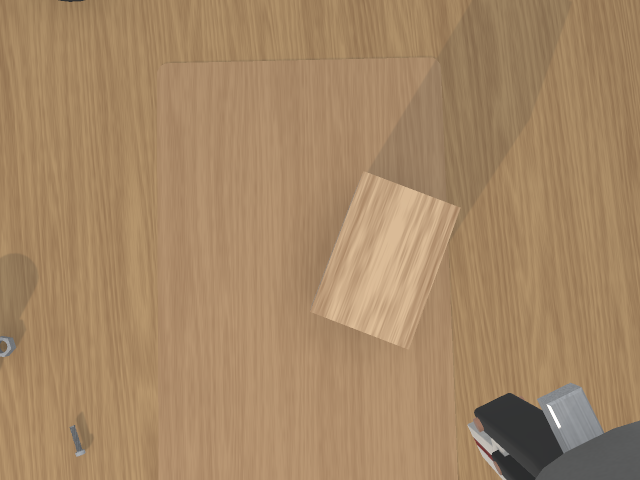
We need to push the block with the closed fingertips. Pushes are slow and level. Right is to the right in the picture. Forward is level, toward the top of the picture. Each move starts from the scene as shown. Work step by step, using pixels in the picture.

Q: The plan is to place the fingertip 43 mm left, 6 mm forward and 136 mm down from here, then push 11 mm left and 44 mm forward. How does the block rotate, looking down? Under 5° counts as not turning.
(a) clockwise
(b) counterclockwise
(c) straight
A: Center of mass: [377, 261]
Path: [357, 367] to [340, 299]
Looking along the push, its line passes 29 mm left of the center of mass.
Pushing on the left turns it clockwise.
Answer: a

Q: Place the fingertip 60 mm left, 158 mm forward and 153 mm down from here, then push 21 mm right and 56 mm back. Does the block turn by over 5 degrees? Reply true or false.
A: Center of mass: [377, 261]
Path: [329, 143] to [360, 223]
Looking along the push, its line passes 1 mm left of the center of mass.
The fingertip meets that side 48° from head-on, so it slides along it, and the force ends up left of the center of mass.
That turns it clockwise.
Answer: true

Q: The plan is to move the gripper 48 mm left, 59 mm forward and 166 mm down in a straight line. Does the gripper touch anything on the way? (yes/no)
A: Path of the gripper's tip: [486, 435] to [346, 284]
Height above the table: 170 mm to 4 mm
After 92 mm, a finger hits the block at [390, 342].
Answer: yes

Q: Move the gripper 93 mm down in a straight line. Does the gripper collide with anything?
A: Path of the gripper's tip: [486, 435] to [437, 390]
Height above the table: 170 mm to 77 mm
Nothing is in the way.
Answer: No.

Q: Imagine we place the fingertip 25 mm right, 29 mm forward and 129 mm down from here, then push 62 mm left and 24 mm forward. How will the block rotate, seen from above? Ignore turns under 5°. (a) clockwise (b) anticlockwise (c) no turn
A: Center of mass: [377, 261]
Path: [463, 332] to [366, 295]
Looking along the push, its line passes 23 mm left of the center of mass.
Pushing on the left turns it clockwise.
Answer: a
